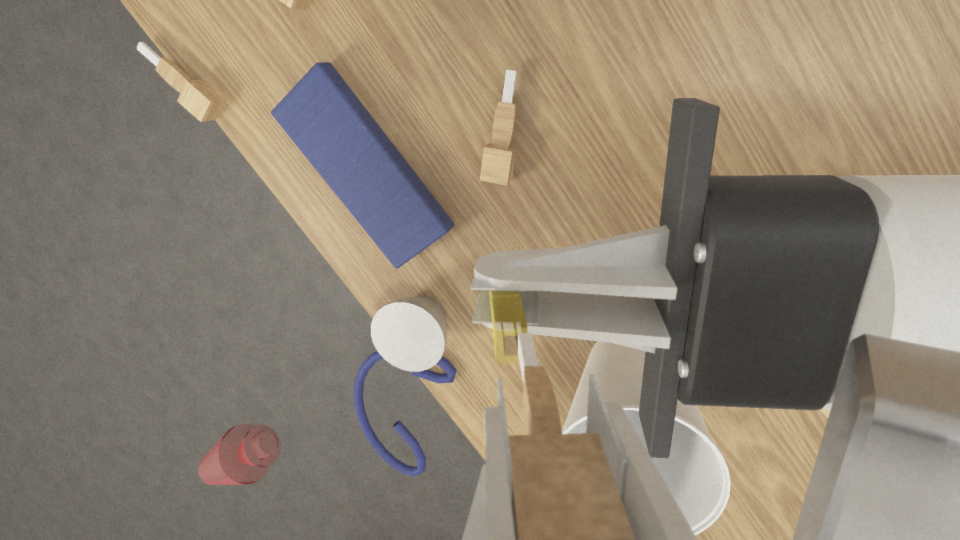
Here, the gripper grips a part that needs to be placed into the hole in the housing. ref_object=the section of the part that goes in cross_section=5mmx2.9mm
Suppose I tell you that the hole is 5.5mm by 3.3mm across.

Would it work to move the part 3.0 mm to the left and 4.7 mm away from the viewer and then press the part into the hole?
Yes. It's already straight, so go ahead.
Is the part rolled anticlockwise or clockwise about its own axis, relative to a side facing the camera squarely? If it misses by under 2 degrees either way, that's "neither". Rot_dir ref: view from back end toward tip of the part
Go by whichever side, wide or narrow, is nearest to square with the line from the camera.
Clockwise
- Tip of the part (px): (524, 342)
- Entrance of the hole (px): (511, 346)
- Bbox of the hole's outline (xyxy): [504, 336, 518, 356]
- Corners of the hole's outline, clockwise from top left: (504, 336), (518, 336), (518, 355), (504, 356)
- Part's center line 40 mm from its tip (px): (552, 483)
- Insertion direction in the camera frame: [-0.03, -0.40, 0.92]
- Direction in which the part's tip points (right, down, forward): [-0.03, -0.40, 0.92]
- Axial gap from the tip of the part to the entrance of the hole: 6.6 mm
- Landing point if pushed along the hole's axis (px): (521, 327)
